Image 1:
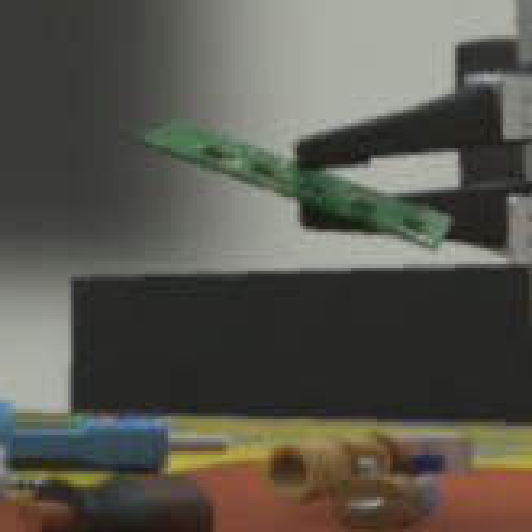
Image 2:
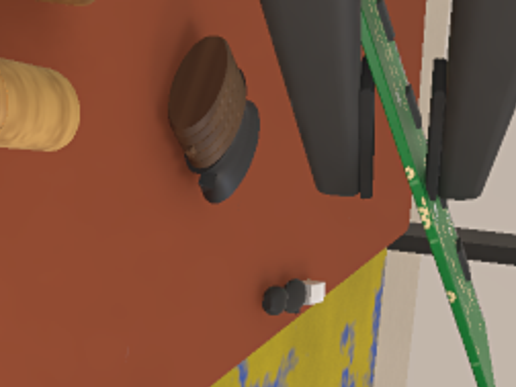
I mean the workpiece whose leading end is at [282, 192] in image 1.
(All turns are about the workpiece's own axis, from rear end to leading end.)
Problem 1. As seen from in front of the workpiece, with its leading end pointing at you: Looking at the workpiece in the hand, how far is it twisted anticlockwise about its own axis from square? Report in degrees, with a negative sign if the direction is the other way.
-22

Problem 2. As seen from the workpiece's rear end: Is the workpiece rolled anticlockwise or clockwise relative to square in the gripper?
anticlockwise

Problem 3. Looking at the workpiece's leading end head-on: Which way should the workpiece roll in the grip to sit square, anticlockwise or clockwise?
anticlockwise

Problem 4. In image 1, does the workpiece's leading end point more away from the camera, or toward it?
toward
